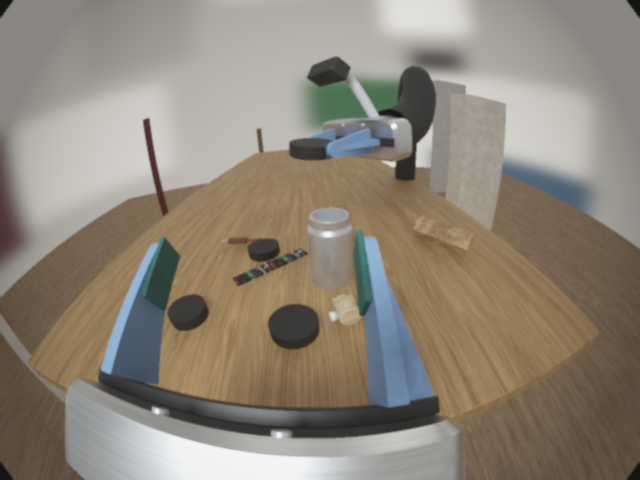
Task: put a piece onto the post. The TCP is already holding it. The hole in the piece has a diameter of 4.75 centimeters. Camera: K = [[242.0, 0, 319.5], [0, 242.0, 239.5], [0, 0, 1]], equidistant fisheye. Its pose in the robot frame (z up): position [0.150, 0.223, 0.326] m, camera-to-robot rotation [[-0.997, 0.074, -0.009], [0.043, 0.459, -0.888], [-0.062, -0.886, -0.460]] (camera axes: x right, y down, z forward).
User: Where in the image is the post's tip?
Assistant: [329, 214]
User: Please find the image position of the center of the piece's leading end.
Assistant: [312, 154]
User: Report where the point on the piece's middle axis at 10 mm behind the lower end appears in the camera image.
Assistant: [312, 145]
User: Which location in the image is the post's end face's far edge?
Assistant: [328, 207]
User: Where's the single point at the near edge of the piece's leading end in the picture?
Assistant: [311, 160]
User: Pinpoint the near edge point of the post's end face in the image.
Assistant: [330, 222]
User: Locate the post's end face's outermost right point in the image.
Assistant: [348, 213]
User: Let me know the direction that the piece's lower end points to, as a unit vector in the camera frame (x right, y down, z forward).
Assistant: [-0.03, 0.82, 0.57]
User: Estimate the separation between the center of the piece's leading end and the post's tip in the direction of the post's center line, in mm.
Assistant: 67.1 mm
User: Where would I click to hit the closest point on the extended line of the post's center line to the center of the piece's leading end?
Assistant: [326, 155]
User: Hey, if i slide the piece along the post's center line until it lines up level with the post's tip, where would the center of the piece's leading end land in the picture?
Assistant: [316, 210]
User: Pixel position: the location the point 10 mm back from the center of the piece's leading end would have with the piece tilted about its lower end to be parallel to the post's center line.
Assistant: [311, 145]
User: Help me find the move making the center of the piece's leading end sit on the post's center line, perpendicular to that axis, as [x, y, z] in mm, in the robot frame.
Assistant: [-14.1, 14.6, 0.0]
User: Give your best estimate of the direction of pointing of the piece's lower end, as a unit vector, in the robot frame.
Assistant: [0.08, -0.13, -0.99]
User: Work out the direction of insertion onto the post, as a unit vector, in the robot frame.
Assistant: [0.00, 0.00, -1.00]
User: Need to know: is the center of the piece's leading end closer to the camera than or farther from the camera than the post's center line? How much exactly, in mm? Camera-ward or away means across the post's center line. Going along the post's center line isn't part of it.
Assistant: Can't tell exactly from this view: probably between 3.0 mm farther and 17.0 mm farther. A closer look or another angle would help.
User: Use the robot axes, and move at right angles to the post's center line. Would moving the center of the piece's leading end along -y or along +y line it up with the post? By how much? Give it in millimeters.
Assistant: Unclear from this view: probably between 5.0 mm +y and 19.0 mm +y. I'd look again from closer, or from another side.
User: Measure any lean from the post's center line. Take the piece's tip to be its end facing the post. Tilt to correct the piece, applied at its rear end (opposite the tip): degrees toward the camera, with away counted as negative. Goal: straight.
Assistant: -8°
